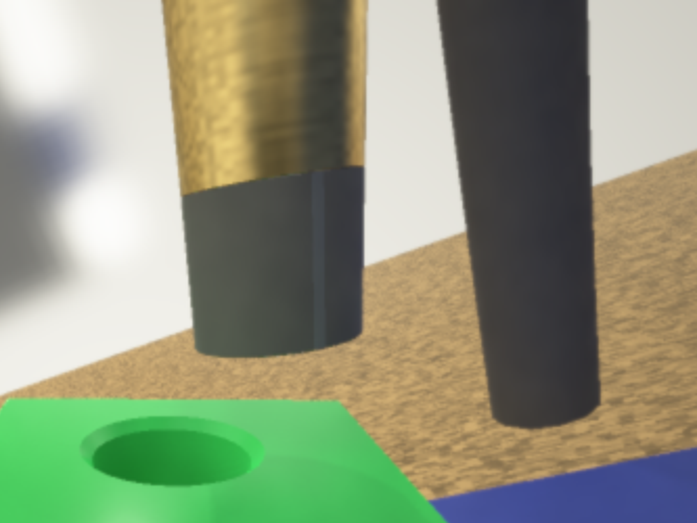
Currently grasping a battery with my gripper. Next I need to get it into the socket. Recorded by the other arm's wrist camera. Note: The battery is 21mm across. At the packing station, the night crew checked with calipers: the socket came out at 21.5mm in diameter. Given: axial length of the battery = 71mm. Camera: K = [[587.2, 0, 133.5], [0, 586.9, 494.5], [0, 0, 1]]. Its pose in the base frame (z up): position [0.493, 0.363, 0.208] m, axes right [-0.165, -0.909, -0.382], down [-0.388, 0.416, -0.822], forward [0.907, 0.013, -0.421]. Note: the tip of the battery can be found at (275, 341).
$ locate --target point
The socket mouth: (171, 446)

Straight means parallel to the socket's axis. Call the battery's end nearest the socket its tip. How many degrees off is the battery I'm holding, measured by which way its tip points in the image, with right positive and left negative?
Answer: 8°
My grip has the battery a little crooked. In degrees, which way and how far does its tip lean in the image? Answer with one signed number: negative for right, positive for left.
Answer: -8°
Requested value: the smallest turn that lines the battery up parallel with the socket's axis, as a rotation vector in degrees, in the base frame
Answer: [7, -4, -1]
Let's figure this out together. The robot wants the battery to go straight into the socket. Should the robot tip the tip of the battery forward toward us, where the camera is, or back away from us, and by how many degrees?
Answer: Back away from us, 2 degrees.
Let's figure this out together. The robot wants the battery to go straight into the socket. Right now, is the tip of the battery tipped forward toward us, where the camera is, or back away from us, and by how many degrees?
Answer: Forward toward us, 2 degrees.
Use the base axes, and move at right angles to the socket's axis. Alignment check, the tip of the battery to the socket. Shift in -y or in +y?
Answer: +y
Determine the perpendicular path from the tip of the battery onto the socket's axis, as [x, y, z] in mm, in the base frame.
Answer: [-1.2, 12.8, 5.1]
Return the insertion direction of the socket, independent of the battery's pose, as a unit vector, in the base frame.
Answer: [0.06, 0.37, -0.93]
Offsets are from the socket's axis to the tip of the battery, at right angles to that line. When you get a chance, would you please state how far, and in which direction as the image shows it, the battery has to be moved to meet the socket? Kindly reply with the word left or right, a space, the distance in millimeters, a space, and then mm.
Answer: left 12.8 mm
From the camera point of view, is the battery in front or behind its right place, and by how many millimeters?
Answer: Behind, 5.4 mm
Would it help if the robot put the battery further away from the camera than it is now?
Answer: No
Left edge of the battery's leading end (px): (195, 350)
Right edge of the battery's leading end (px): (360, 331)
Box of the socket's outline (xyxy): [91, 419, 252, 480]
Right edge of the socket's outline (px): (252, 450)
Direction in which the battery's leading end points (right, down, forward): [0.14, 0.91, 0.40]
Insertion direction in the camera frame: [0.00, 0.89, 0.45]
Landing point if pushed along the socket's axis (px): (266, 436)
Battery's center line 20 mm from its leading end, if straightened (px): (294, 164)
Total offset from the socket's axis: 13.9 mm
